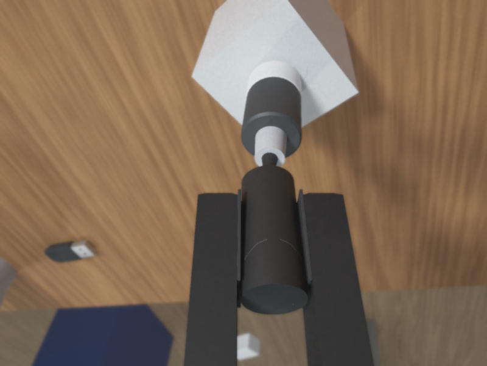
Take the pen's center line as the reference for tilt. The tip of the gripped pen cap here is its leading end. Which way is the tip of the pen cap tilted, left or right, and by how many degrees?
Left, 5 degrees
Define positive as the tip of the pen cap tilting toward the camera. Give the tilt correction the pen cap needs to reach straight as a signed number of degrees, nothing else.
-3
